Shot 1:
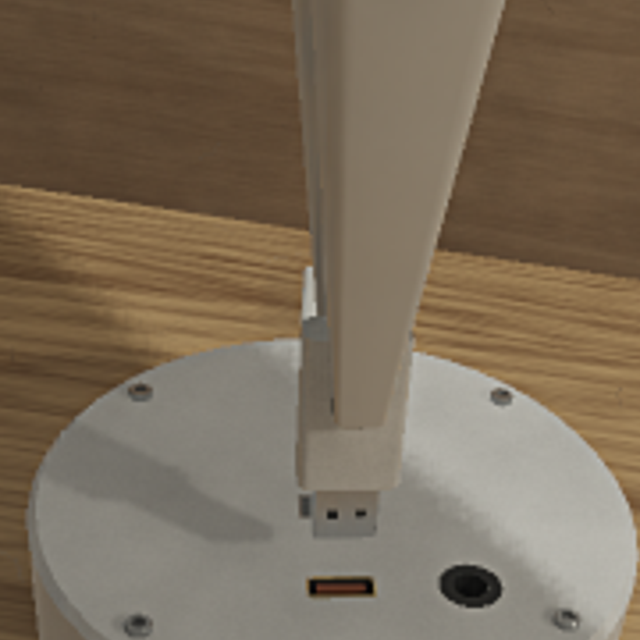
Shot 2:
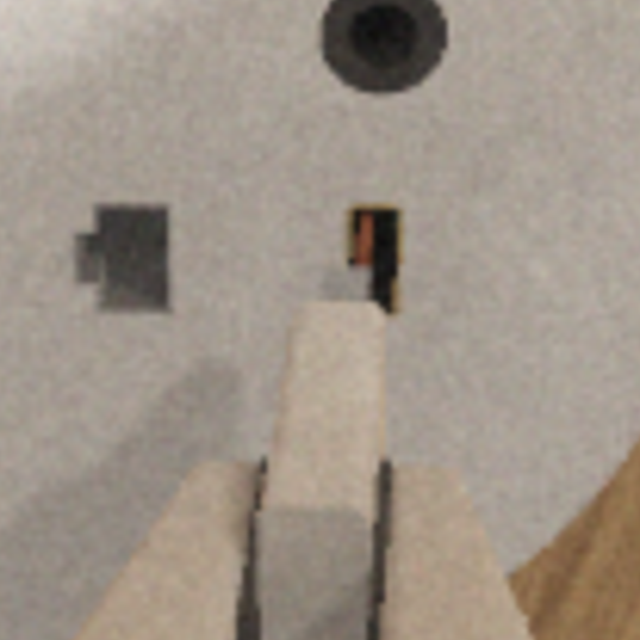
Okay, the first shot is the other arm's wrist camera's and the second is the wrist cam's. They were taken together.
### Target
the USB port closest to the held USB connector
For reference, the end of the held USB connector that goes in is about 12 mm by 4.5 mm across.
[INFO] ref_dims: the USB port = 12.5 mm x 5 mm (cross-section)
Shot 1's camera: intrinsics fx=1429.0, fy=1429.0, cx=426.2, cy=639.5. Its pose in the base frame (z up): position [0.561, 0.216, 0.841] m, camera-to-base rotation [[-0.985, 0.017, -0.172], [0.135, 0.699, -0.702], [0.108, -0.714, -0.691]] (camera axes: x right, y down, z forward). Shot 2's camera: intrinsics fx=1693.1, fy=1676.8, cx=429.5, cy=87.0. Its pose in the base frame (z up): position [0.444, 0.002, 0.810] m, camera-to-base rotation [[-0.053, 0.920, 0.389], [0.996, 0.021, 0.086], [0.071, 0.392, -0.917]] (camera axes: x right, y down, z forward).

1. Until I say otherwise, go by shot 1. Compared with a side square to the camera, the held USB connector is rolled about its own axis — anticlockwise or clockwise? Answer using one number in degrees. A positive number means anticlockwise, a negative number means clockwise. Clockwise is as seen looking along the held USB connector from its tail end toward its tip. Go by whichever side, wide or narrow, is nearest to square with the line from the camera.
10.4
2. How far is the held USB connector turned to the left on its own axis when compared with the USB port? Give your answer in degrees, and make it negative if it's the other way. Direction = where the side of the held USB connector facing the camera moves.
-2.2
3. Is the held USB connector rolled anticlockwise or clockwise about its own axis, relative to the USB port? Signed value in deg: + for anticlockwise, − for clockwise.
2.2
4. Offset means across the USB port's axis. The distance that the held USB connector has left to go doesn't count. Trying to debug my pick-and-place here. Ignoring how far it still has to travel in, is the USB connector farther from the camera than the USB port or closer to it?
Farther
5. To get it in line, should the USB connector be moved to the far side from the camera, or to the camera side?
To the camera side, 3.0 mm.
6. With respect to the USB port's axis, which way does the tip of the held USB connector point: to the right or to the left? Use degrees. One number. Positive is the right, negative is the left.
0.6
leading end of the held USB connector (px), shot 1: x=342, y=532
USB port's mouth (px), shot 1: x=341, y=587
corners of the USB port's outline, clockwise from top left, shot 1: x=308, y=579, x=371, y=578, x=374, y=595, x=310, y=596
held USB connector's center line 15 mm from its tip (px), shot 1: x=347, y=465
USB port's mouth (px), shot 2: x=373, y=262
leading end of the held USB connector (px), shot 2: x=346, y=319
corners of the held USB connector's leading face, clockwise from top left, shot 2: x=322, y=265, x=369, y=266, x=369, y=371, x=324, y=371
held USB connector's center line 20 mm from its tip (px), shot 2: x=334, y=436
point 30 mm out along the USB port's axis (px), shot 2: x=386, y=426
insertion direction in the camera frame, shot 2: [-0.07, -0.39, 0.92]
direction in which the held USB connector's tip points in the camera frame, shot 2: [0.01, -0.39, 0.92]
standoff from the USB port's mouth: 11.4 mm
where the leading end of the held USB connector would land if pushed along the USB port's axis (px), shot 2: x=343, y=263
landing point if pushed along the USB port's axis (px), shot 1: x=338, y=576
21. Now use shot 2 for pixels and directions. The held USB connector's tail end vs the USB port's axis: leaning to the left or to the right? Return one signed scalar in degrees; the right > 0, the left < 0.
-4.6
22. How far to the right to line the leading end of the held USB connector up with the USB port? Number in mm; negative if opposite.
3.1
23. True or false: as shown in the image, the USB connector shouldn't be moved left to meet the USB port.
True
